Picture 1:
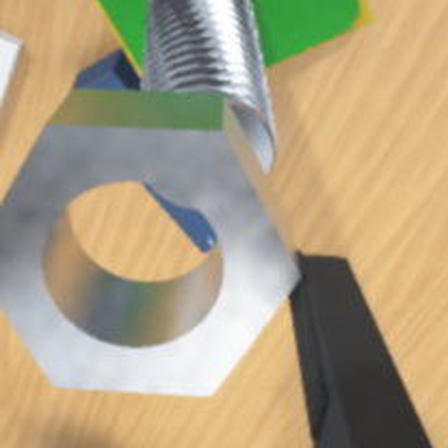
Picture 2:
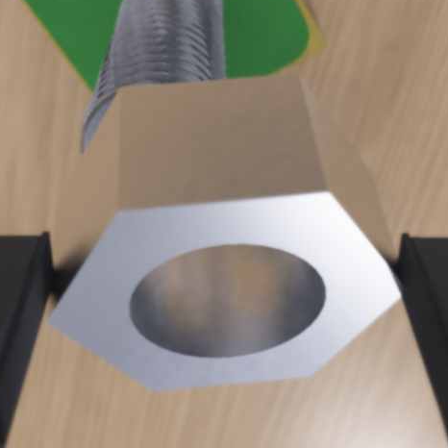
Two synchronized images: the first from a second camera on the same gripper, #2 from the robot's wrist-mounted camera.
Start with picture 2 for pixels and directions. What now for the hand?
Tilt the gripped item's rear end 5° left and 15° to the near side, pivoting on its leading end. Shift the gripped item 10 mm left and 3 mm to the far side. Then guide it straight on.
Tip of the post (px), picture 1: (207, 158)
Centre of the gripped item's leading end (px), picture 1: (146, 211)
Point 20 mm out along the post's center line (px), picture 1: (211, 233)
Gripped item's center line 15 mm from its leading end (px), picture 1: (136, 251)
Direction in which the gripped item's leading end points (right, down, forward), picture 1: [0.08, -0.36, 0.93]
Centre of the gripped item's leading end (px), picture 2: (215, 183)
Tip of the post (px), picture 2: (153, 151)
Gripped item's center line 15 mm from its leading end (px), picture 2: (224, 270)
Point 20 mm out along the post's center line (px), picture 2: (143, 224)
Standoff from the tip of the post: 13 mm
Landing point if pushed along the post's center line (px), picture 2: (215, 140)
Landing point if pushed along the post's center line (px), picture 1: (148, 164)
